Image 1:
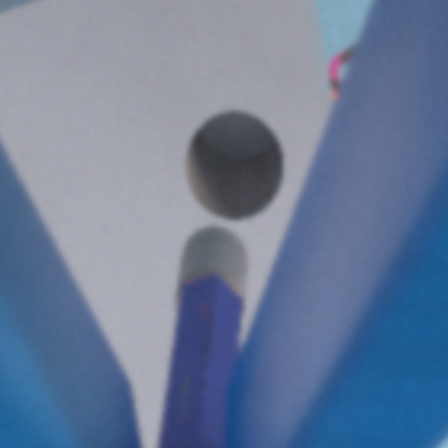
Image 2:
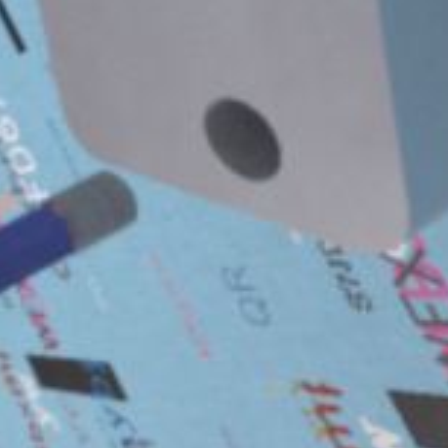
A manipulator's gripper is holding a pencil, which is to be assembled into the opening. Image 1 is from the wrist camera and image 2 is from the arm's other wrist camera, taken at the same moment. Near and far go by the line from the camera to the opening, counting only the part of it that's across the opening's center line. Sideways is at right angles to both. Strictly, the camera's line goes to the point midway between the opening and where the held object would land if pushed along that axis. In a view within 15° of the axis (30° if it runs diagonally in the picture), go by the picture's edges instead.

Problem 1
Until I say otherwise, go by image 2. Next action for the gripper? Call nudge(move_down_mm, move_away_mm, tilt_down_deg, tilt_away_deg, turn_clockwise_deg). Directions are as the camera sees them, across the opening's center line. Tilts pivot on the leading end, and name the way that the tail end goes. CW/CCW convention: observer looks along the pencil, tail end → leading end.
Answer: nudge(1.5, 1.2, 0, 0, 0)
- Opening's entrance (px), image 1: [234, 167]
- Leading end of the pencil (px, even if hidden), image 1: [215, 258]
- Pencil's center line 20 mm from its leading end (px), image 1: [207, 326]
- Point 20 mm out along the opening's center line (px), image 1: [229, 222]
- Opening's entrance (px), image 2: [241, 139]
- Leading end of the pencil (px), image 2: [119, 195]
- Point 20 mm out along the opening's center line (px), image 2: [164, 180]
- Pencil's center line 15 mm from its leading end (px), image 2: [54, 229]
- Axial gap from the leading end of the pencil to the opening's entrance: 30.8 mm
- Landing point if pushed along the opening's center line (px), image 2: [240, 130]
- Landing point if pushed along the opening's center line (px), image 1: [224, 170]
